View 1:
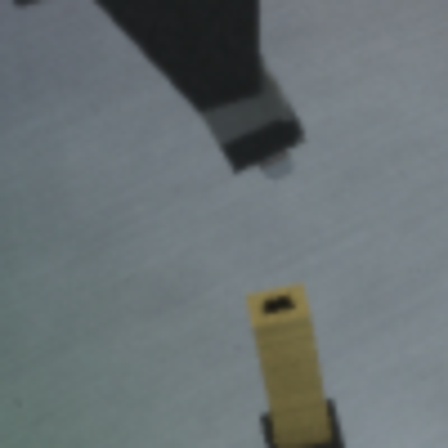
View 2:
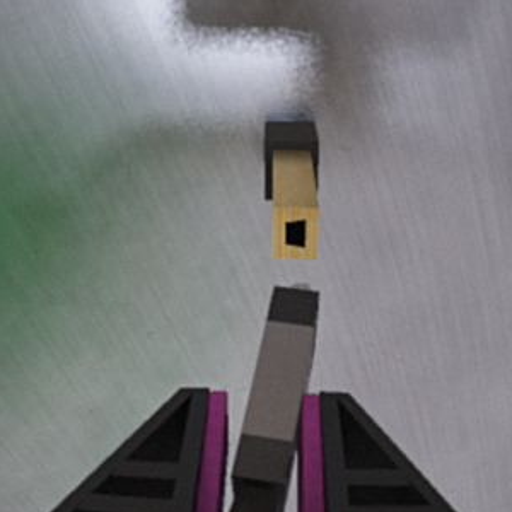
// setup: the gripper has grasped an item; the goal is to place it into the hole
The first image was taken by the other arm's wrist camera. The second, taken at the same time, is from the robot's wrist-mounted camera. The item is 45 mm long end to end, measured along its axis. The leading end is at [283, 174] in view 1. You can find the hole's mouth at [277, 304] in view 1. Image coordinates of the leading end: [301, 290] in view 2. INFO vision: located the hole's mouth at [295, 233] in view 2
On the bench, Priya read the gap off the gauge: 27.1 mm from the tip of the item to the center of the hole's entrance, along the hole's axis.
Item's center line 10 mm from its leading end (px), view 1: [254, 124]
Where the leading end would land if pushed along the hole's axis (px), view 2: [295, 210]

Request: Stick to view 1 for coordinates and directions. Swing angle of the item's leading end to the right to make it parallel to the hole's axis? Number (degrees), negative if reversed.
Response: -18

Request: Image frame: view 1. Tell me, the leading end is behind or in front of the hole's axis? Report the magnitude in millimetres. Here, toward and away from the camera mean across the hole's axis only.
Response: 0.3 mm behind
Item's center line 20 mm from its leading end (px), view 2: [275, 419]

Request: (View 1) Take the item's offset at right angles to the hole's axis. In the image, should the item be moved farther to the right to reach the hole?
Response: No

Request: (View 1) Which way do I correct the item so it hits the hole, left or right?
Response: left

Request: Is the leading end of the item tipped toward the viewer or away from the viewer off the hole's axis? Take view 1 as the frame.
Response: Toward

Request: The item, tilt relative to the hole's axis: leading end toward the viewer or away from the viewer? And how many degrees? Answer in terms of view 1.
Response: 9° toward
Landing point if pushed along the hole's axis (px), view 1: [304, 298]
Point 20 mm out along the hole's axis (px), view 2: [298, 292]

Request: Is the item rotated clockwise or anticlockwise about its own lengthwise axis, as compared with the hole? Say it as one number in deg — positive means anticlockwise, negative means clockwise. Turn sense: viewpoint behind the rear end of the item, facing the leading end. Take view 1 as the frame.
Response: -1
